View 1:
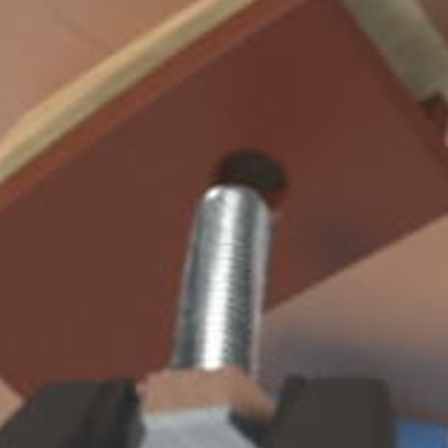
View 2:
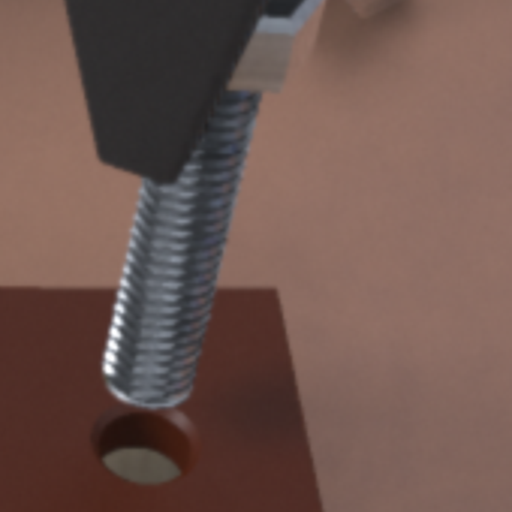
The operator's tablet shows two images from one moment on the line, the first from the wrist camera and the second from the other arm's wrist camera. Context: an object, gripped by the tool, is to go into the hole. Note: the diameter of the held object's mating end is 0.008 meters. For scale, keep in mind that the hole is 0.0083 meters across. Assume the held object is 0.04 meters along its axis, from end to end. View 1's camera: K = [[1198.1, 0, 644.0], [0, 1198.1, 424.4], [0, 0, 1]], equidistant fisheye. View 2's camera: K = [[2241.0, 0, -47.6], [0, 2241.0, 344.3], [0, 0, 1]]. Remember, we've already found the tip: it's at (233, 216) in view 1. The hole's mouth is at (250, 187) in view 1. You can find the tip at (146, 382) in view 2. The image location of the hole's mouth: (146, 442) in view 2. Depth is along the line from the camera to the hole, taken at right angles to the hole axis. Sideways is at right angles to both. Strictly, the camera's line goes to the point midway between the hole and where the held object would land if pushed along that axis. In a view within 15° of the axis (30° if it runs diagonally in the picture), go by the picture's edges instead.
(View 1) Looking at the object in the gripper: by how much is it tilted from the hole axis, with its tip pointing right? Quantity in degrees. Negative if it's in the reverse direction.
-8

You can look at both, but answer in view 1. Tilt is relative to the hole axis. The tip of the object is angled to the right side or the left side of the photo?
It is angled to the left side.

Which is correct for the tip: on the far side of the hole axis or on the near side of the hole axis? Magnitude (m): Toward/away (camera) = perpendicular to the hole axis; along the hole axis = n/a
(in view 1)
Near side, 0.0008 m

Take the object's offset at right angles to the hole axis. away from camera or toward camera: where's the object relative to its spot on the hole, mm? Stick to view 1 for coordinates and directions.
toward camera, 0.8 mm

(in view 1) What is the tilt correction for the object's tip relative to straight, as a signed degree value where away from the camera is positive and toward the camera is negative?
-5°

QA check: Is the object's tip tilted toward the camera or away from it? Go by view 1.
The tip is tilted 5° away from the camera.
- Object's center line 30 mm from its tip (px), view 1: (209, 399)
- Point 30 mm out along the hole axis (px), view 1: (179, 359)
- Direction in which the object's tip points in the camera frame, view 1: [-0.20, -0.66, 0.73]
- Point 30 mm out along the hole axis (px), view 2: (190, 196)
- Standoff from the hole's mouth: 0.0075 m
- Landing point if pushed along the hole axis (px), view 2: (136, 438)
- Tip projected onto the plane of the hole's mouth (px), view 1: (249, 180)
